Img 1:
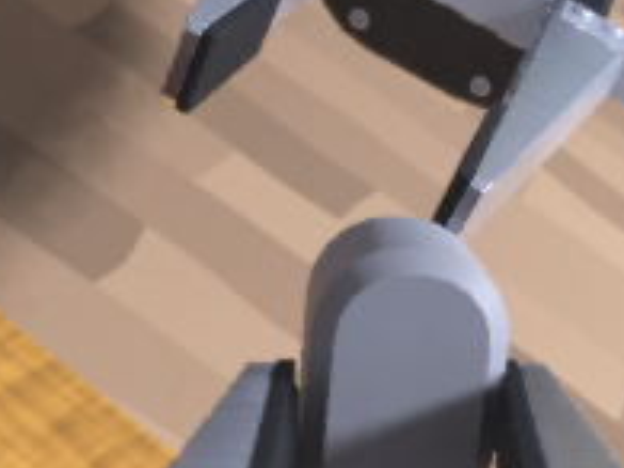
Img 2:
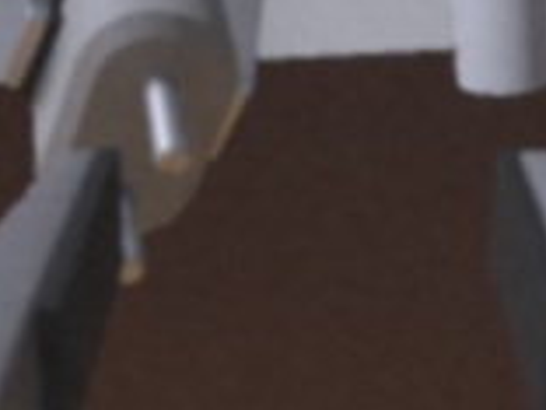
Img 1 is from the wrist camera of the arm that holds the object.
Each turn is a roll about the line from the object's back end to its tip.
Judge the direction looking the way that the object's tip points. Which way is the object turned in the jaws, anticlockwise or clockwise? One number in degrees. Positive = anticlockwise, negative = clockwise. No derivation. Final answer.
-6
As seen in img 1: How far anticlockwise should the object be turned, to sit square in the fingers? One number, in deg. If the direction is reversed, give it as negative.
6
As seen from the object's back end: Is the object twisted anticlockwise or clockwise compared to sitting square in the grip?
Clockwise
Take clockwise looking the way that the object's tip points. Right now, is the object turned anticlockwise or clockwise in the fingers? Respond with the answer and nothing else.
Clockwise
